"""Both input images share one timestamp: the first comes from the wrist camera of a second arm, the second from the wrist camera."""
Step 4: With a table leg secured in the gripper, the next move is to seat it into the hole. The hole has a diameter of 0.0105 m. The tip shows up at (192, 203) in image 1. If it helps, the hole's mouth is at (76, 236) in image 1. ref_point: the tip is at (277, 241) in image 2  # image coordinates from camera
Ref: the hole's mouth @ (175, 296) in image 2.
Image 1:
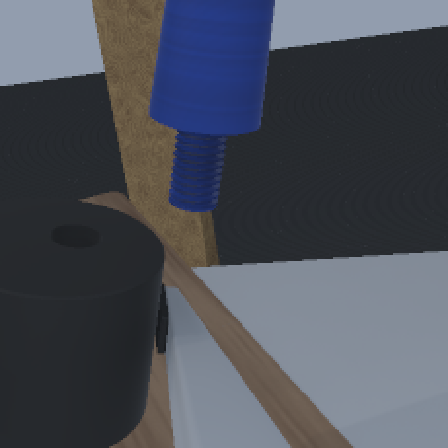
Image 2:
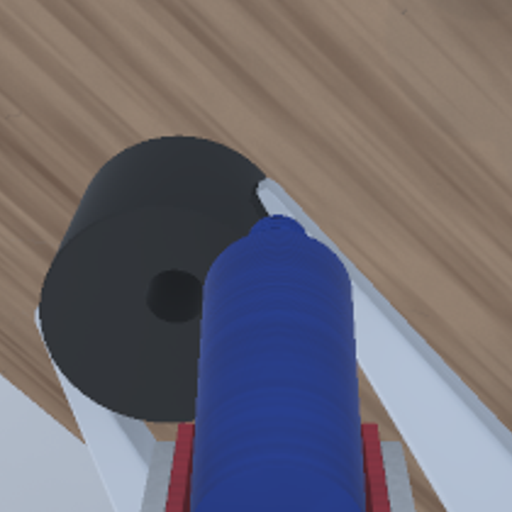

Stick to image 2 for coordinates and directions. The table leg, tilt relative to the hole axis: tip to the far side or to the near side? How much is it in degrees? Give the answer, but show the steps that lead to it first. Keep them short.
If it were straight, the table leg would be seen about 27° from end-on
It's seen about 27° from end-on
Its tail end leans 27 - 27 = 0°
Final answer: 0°
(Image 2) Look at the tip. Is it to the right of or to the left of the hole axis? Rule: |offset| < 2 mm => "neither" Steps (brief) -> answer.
Tip at (277, 241), hole at (175, 296)
Gap along the axis ≈ 7.6 mm
Pushed straight in, it lands at (277, 221)
Its miss has a component of 93.4 px right
Scale that way ≈ 5.9 px/mm
Offset = 93.4 / 5.9 = 15.8 mm
Final answer: Right
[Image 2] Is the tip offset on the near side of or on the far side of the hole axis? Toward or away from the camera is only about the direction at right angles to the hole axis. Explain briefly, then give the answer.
Image 2: tip at (277, 241), hole at (175, 296)
Image 1: tip at (192, 203), hole at (76, 236)
Let g be the gap along the axis, d the offset away from image 2's camera, and s the offset to the right in image 2
s ≈ 15.8 mm
In image 2 it looks -11.5 mm out along the axis: 0.51 g + 0.86 d - 0.08 s = -11.5
In image 1 it looks 8.2 mm out along the axis: 0.9 g - 0.34 d - 0.27 s = 8.2
Solving: g = 7.6 mm, d = -16.4 mm
Final answer: Near side
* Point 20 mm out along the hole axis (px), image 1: (83, 140)
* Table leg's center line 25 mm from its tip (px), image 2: (277, 324)
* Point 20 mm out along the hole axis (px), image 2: (162, 362)
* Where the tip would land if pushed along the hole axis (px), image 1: (188, 237)
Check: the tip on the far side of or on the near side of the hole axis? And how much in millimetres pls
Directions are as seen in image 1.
4.8 mm to the far side
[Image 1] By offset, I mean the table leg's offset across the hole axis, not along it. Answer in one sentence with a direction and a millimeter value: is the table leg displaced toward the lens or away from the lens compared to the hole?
It is displaced 4.8 mm away from the lens.
